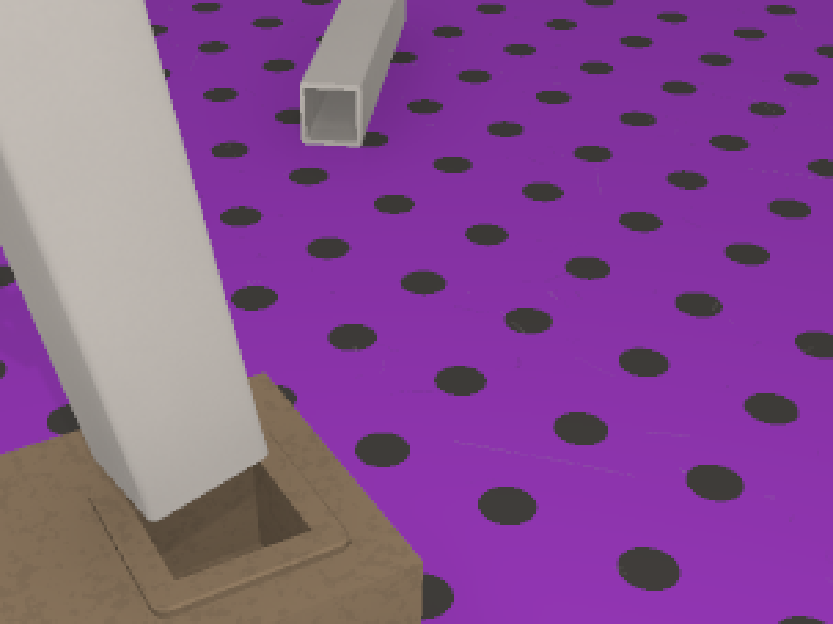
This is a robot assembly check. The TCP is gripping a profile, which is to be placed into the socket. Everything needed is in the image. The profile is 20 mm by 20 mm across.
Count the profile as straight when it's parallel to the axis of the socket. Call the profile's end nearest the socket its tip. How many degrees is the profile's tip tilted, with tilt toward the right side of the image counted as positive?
8°

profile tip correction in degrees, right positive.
-8

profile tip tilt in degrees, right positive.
8

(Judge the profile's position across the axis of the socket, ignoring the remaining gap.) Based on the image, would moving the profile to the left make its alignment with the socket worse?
Yes

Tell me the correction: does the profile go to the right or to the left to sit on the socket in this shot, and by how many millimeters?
To the right, 4.1 millimeters

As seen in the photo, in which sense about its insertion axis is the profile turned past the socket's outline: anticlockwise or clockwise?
anticlockwise

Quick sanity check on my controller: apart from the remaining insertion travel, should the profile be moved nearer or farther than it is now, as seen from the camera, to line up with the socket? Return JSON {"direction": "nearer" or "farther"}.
{"direction": "nearer"}

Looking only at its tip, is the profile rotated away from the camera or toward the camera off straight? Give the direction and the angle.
Away from the camera, 3°
